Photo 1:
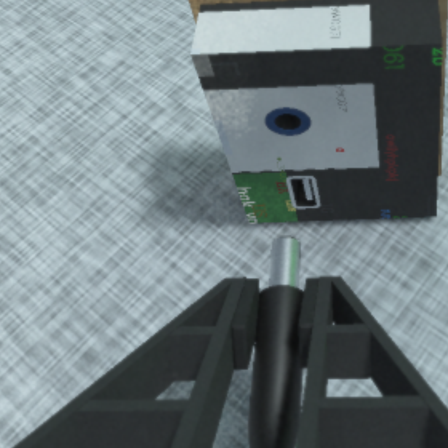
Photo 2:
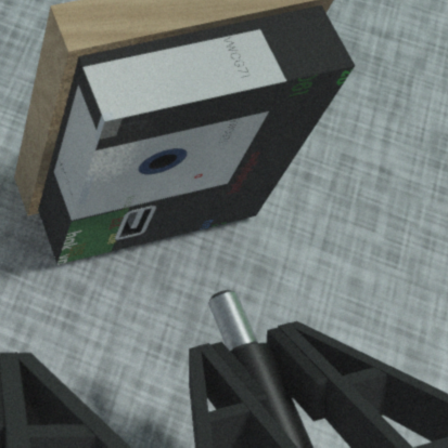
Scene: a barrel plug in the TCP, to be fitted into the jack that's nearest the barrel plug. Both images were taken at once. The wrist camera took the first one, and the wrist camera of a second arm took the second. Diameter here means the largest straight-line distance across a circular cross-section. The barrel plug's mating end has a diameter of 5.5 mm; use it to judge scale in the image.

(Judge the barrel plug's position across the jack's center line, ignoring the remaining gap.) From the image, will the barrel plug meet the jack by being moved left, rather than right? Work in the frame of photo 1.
Yes
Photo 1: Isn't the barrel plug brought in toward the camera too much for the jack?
No
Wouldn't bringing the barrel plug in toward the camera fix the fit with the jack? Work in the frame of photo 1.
Yes
